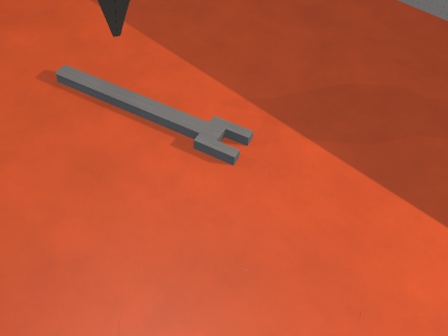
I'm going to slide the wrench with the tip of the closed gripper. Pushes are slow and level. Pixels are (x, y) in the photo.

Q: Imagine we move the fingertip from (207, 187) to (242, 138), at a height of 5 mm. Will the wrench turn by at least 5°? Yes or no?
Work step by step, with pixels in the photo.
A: In the photo, it goes mostly up.
The center of mass is at (153, 110).
The push's line passes right of the center of mass.
Pushing up, right of the center of mass, turns it counterclockwise.
Answer: Yes
